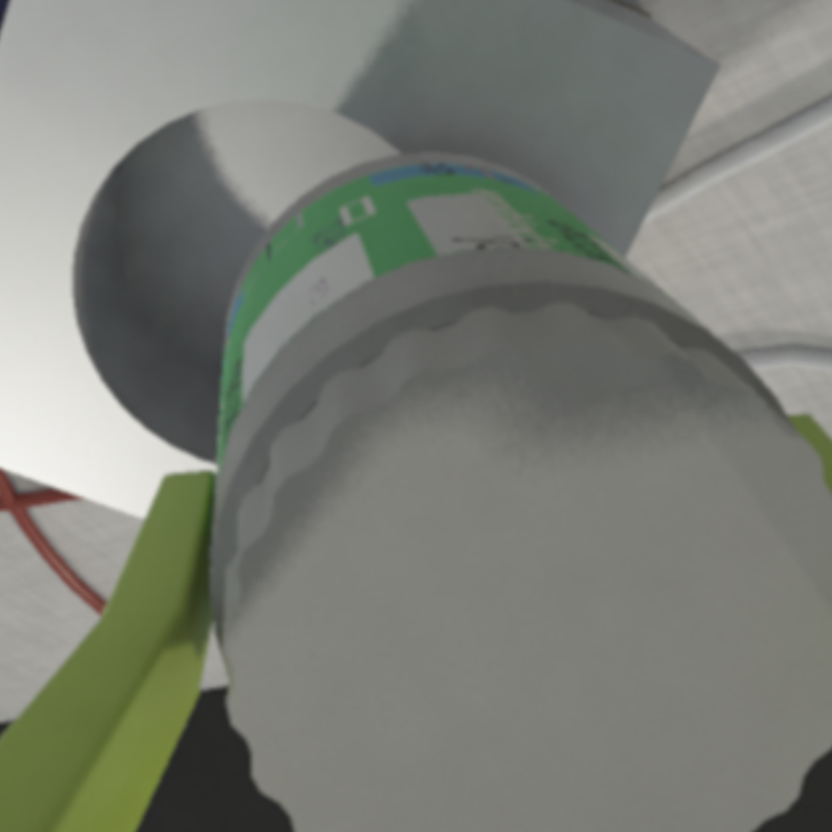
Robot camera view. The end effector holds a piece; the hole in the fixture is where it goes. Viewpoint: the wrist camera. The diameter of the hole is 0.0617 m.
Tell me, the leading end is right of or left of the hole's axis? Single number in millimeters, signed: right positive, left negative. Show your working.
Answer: Leading end at [421, 347], hole at [267, 296]
Gap along the axis ≈ 10.8 mm
Pushed straight in, it lands at [419, 323]
Its miss has a component of 153.1 px right
Scale that way ≈ 6.31 px/mm
Offset = 153.1 / 6.31 = 24.3 mm
So: 24.3
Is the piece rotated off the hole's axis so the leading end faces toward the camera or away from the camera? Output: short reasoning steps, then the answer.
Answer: Leading end at [421, 347]
50 mm back along its center line: [470, 463]
If it were straight, that would be at [435, 491]
The difference has a component of 28.6 px toward the camera
At about 7.65 px/mm, that's 28.6 / 7.65 = 3.7 mm
Its back end leans asin(3.7 / 50) = 4° that way, so its leading end points away from the camera
So: Away
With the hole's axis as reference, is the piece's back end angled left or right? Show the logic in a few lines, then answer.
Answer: Leading end at [421, 347]
50 mm back along its center line: [470, 463]
If it were straight, that would be at [435, 491]
The difference has a component of 32.0 px right
At about 8.43 px/mm, that's 32.0 / 8.43 = 3.8 mm
Its back end leans asin(3.8 / 50) = 4° that way, so its leading end points left
So: Right
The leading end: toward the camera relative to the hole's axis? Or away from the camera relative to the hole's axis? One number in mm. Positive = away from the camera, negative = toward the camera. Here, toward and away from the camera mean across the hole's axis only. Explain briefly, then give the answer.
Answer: Leading end at [421, 347], hole at [267, 296]
Gap along the axis ≈ 10.8 mm
Pushed straight in, it lands at [419, 323]
Its miss has a component of 19.3 px away from the camera
Scale that way ≈ 6.0 px/mm
Offset = 19.3 / 6.0 = 3.2 mm
So: 3.2
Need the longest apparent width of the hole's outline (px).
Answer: 391 px
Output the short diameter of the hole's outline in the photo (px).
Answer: 369 px
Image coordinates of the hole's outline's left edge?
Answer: [72, 285]
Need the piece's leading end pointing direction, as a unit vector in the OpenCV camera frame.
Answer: [-0.07, -0.32, 0.95]
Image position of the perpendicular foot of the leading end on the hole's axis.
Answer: [262, 318]
